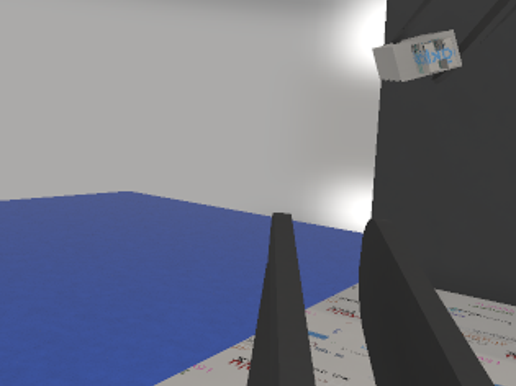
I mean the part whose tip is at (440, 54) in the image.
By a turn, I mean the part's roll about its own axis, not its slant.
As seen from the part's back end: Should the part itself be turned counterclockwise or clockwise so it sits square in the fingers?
Clockwise

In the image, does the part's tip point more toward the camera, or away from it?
Toward

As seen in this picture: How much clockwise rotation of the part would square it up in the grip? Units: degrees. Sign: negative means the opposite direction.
-32
